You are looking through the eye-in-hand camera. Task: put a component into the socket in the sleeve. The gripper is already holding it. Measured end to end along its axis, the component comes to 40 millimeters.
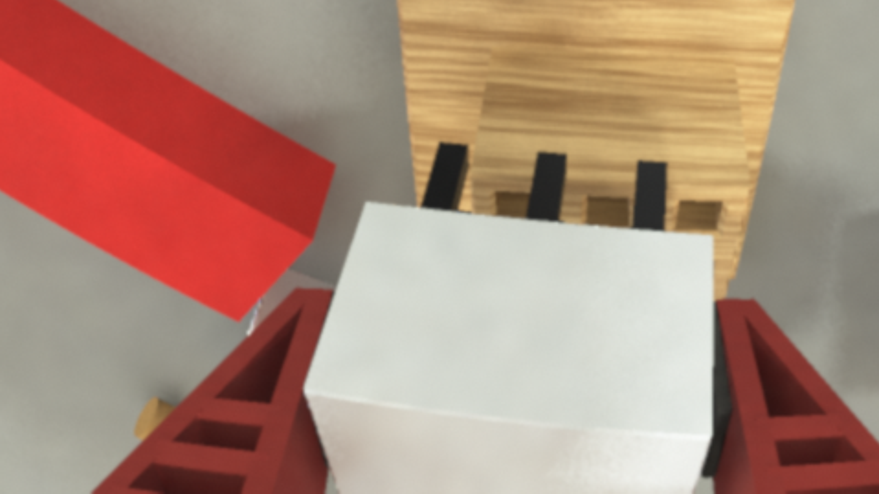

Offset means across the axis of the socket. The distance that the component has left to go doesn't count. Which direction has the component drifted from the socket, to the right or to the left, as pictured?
It has drifted to the left.
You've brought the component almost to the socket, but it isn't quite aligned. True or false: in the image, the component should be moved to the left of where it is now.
False
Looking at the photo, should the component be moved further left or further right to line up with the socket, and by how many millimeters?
Further right, 7.4 mm
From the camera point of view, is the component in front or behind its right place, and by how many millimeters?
In front, 12.4 mm
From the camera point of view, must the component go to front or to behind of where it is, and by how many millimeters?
To behind, 12.4 mm
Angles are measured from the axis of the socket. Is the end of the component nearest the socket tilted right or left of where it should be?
right
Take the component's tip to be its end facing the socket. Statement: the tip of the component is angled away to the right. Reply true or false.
true
